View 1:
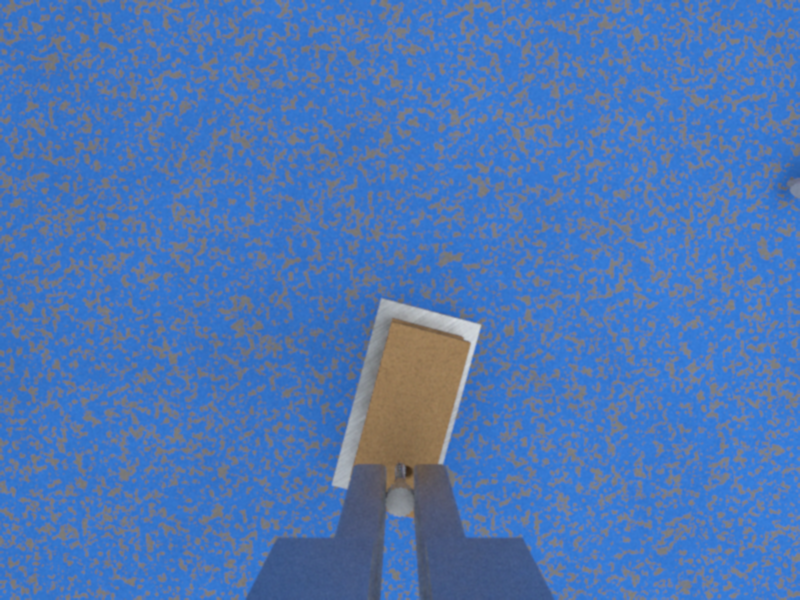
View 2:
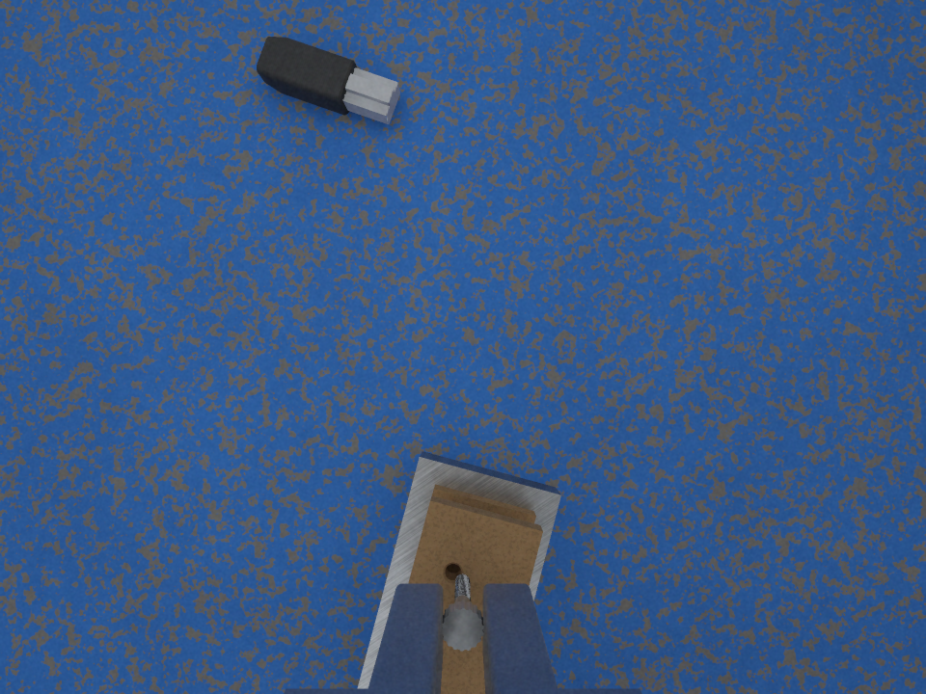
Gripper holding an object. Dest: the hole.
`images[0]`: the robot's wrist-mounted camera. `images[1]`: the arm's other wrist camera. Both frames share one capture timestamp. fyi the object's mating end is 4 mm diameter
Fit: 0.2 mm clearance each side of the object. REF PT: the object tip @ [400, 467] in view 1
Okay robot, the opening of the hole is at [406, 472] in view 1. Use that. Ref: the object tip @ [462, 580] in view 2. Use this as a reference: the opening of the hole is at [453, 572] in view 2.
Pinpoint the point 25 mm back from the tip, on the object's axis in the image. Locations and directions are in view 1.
[400, 501]
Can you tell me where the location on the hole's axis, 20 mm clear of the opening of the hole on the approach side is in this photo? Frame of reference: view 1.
[408, 501]
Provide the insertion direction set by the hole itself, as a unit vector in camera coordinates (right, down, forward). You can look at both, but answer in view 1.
[-0.01, -0.04, 1.00]
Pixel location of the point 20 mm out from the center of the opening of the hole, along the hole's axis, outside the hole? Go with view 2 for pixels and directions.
[450, 604]
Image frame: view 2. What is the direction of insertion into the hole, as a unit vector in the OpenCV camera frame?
[0.01, 0.04, 1.00]
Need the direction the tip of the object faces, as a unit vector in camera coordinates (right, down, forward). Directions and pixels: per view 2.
[0.00, 0.00, 1.00]
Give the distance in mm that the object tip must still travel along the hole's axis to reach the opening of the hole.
0 mm
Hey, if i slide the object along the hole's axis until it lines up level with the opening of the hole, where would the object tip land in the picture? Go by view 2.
[462, 580]
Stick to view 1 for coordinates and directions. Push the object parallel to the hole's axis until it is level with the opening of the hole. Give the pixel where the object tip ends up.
[400, 467]
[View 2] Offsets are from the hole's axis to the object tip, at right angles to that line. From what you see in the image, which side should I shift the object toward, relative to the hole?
The left
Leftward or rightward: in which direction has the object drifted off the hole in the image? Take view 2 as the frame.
Rightward
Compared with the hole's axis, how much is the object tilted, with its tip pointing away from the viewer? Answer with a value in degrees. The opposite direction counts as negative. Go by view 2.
-2
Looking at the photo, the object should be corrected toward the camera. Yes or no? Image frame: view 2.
Yes
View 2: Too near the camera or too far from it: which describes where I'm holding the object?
Too far from it.
